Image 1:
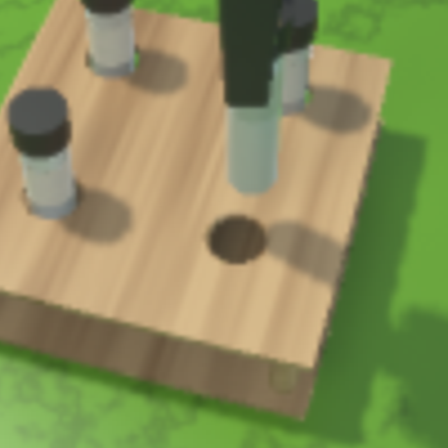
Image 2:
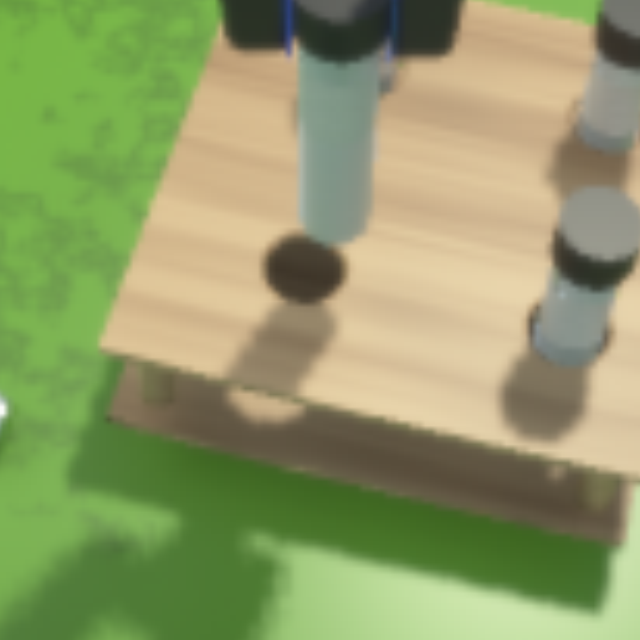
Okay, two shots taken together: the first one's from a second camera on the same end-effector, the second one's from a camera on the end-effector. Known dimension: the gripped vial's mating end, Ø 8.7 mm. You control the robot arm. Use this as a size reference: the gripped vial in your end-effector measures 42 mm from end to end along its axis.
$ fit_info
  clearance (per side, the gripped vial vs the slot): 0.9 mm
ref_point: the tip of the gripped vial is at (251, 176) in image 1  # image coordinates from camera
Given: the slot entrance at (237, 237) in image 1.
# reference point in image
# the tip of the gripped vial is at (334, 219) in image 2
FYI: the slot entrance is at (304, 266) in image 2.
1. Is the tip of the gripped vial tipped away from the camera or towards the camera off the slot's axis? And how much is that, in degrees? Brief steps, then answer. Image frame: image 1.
If it were straight, the gripped vial would be seen about 37° from end-on
It's seen about 35° from end-on
Its tail end leans 37 - 35 = 2° towards the camera, so its tip points away from the camera
Final answer: Away, 2 degrees
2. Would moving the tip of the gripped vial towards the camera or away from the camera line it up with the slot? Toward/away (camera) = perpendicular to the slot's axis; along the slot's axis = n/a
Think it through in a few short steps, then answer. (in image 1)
Image 1: tip at (251, 176), slot at (237, 237)
Image 2: tip at (334, 219), slot at (304, 266)
Let g be the gap along the axis, d the offset away from image 1's camera, and s the offset to the right in image 1
s ≈ 2.0 mm
In image 1 it looks 10.3 mm out along the axis: 0.56 g + 0.83 d - 0.01 s = 10.3
In image 2 it looks 3.2 mm across the axis (right is positive): 1.0 d + 0.04 s = 3.2
Solving: g = 13.8 mm, d = 3.1 mm
Final answer: Towards
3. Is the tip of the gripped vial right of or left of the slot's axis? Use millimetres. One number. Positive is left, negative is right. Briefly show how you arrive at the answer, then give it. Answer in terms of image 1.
Tip at (251, 176), slot at (237, 237)
Gap along the axis ≈ 13.8 mm
Pushed straight in, it lands at (249, 223)
Its miss has a component of 11.7 px right
Scale that way ≈ 5.69 px/mm
Offset = 11.7 / 5.69 = 2.1 mm
Final answer: -2.1
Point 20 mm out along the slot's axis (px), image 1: (239, 168)
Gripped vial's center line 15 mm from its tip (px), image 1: (253, 122)
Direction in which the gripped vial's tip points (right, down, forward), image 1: [0.02, 0.62, 0.78]
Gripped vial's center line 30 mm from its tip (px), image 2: (339, 59)
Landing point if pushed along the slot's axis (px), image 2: (329, 280)
